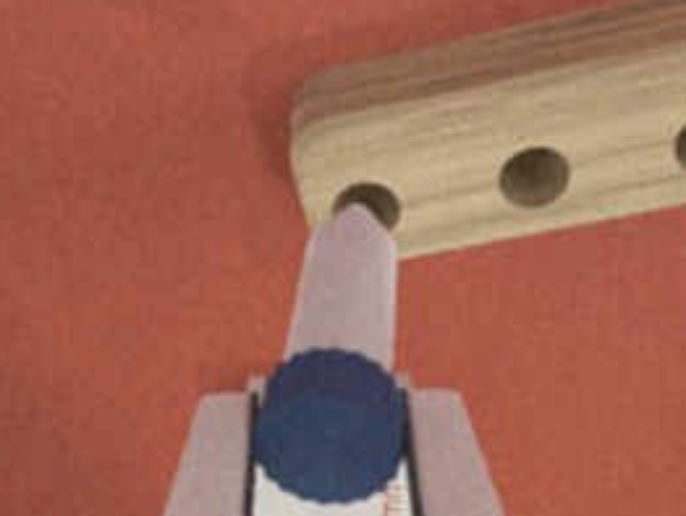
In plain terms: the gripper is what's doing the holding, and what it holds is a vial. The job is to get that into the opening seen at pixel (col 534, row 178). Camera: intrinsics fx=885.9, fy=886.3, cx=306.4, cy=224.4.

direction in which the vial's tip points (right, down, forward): [0.11, -0.52, 0.85]

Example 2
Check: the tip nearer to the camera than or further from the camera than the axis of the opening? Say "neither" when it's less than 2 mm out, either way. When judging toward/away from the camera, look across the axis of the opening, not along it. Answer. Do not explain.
nearer

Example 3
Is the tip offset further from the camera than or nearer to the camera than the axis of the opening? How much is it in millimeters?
nearer, 22.8 mm
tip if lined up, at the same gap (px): (570, 265)
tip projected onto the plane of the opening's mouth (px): (350, 130)

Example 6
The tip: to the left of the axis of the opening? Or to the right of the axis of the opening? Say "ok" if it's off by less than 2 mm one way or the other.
left

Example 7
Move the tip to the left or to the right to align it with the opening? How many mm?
right, 34.6 mm
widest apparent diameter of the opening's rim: 74 px
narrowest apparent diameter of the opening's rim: 60 px
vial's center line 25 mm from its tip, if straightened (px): (364, 301)
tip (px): (357, 213)
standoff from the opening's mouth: 31.7 mm
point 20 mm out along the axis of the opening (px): (556, 230)
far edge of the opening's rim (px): (540, 207)

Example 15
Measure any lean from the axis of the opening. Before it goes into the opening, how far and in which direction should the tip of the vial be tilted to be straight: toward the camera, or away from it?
4° toward the camera
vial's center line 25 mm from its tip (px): (346, 295)
